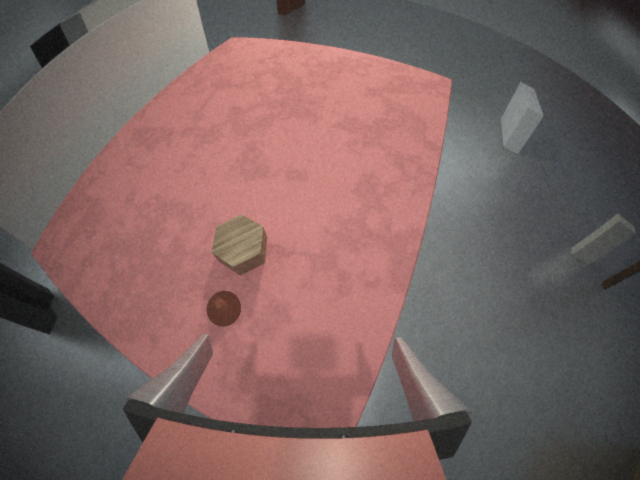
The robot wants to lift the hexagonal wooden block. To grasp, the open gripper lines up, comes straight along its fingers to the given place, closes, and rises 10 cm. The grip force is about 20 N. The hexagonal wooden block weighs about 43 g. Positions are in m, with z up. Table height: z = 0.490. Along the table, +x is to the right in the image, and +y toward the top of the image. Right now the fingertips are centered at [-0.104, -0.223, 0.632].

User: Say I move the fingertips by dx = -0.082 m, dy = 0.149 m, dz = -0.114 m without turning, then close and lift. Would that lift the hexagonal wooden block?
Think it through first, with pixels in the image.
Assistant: Open fingertips: [199, 216] and [279, 215]
Their height above the table: 0.028 m
Way in: clear.
The fingers overlap it by 0.005 m from their tips.
They meet a corner or a slope.
That's too steep for friction to hold.
Answer: No

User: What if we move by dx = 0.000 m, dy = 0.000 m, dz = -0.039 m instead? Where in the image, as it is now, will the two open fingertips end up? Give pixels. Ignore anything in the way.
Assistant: [232, 350] and [378, 352]

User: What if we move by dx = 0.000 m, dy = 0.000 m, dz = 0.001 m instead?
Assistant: [210, 344] and [393, 347]

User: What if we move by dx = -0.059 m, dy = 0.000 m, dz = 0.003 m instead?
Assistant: [123, 331] and [276, 348]

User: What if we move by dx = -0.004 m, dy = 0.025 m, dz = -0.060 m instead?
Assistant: [238, 319] and [365, 321]
